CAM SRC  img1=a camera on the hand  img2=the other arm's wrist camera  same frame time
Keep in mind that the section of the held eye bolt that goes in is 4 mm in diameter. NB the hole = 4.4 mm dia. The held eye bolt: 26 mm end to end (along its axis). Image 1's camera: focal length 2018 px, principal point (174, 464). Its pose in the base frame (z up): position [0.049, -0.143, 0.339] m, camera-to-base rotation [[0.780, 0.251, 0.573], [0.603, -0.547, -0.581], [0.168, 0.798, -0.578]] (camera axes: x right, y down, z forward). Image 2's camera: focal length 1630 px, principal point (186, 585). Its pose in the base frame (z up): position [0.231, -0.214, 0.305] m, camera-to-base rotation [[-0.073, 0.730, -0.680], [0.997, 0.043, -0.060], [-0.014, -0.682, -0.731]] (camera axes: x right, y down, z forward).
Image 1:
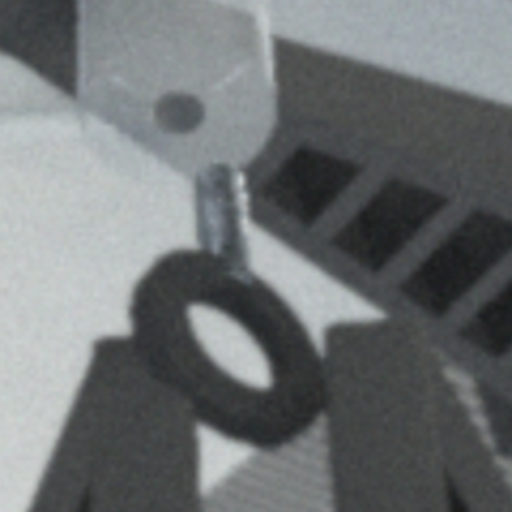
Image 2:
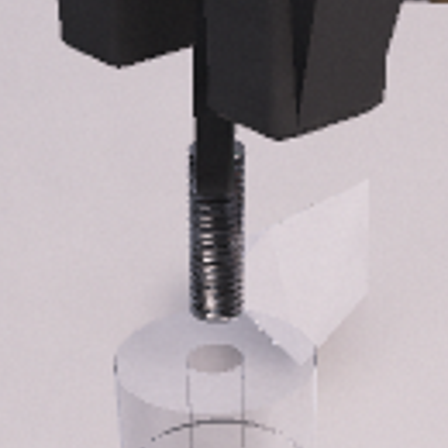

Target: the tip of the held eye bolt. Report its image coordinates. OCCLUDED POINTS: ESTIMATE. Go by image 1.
(218, 180)

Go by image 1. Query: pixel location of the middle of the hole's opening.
(177, 113)

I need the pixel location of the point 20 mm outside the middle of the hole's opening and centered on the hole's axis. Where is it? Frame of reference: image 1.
(187, 298)

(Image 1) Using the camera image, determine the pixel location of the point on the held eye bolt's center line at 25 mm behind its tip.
(236, 420)

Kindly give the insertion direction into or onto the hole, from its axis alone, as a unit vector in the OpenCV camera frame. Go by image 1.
[-0.03, -0.78, 0.63]

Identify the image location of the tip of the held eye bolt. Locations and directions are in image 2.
(216, 310)

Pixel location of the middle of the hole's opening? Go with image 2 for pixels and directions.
(214, 358)

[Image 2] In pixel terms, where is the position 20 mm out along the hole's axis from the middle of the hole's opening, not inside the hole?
(206, 107)

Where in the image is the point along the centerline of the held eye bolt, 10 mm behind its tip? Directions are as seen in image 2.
(216, 181)

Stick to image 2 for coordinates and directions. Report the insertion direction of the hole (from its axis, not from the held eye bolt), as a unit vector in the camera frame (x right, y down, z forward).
[0.04, 0.78, 0.63]

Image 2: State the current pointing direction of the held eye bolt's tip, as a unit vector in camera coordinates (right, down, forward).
[0.01, 0.79, 0.61]

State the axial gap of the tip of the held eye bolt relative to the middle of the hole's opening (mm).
6.0 mm

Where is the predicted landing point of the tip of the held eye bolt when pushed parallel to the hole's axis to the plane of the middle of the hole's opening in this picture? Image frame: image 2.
(219, 381)

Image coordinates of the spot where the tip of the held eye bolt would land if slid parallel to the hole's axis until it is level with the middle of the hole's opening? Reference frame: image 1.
(214, 127)

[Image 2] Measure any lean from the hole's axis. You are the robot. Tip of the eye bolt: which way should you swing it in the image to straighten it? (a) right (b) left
a

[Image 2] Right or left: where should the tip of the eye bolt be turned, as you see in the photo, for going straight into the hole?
right

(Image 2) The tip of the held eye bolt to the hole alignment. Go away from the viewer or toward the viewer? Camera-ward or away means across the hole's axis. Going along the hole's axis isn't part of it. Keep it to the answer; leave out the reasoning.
away

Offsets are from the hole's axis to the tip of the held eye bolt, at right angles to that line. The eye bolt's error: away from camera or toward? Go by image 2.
Toward the camera.

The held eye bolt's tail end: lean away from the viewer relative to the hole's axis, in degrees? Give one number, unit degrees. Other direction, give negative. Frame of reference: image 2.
1.0

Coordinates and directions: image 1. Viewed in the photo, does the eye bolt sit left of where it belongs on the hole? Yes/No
No

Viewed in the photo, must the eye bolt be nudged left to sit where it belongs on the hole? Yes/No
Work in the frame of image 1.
Yes
